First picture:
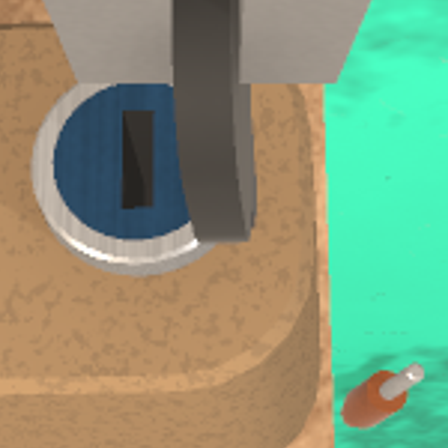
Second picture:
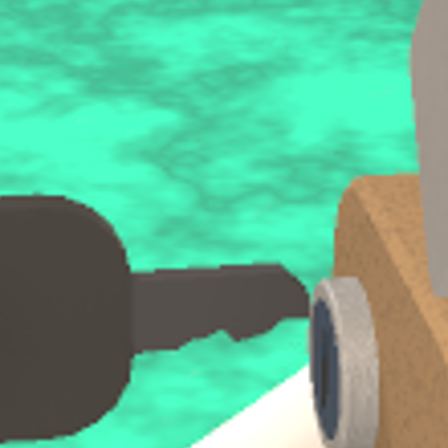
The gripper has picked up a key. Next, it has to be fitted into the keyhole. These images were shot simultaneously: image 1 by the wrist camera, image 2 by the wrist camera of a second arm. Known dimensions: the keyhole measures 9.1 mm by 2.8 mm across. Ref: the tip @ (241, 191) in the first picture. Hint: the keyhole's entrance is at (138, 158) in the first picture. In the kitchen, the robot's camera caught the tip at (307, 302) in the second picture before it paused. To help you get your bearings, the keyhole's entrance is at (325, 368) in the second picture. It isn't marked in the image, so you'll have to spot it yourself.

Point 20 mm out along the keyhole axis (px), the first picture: (110, 62)
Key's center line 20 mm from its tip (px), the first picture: (227, 98)
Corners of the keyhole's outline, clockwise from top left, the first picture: (123, 111), (154, 110), (153, 208), (121, 208)
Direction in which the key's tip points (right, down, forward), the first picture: [0.07, 0.42, 0.91]
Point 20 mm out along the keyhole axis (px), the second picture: (135, 381)
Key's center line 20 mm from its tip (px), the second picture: (123, 314)
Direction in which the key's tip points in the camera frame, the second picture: [1.00, -0.06, 0.04]
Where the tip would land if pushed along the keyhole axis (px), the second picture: (309, 302)
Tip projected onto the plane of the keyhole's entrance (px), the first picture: (241, 192)

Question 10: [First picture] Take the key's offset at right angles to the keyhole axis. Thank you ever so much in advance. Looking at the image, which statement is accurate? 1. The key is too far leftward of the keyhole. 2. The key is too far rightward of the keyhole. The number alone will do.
2

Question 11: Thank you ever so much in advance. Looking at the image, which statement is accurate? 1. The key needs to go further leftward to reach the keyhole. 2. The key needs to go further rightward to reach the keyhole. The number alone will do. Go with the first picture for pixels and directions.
1

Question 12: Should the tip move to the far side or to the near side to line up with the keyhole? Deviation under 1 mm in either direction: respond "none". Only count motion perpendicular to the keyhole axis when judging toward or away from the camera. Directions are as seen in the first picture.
Far side

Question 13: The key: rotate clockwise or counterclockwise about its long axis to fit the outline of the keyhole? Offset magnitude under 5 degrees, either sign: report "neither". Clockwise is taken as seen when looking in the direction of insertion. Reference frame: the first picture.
neither

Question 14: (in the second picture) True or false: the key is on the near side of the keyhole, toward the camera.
False

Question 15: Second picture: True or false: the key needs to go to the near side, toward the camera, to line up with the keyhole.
True
